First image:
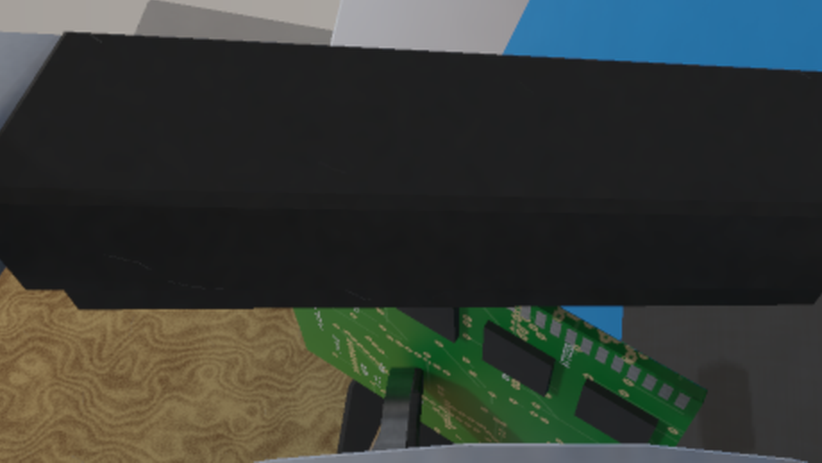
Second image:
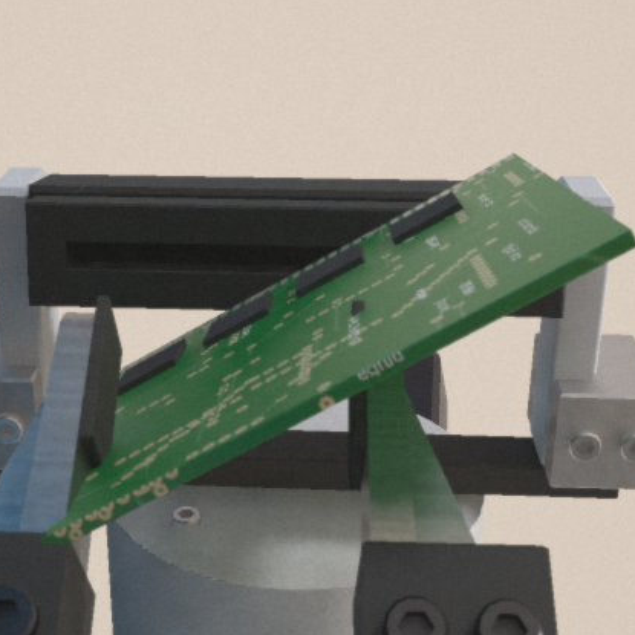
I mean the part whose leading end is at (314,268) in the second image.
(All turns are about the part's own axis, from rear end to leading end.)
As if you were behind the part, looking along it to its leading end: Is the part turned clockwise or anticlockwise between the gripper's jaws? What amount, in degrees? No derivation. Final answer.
anticlockwise, 30 degrees

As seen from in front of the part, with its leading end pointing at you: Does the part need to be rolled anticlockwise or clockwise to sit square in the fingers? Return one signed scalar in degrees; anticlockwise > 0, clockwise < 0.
30
